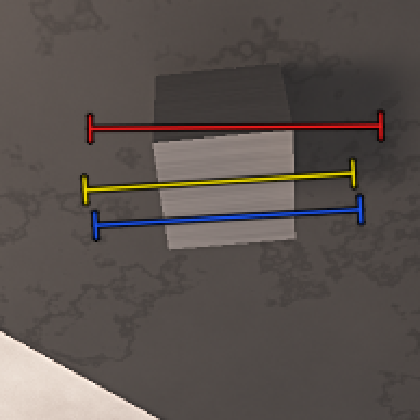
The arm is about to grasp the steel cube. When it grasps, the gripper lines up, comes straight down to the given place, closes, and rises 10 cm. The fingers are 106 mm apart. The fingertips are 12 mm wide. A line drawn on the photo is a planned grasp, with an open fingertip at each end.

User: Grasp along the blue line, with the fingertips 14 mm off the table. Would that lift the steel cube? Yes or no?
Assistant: No
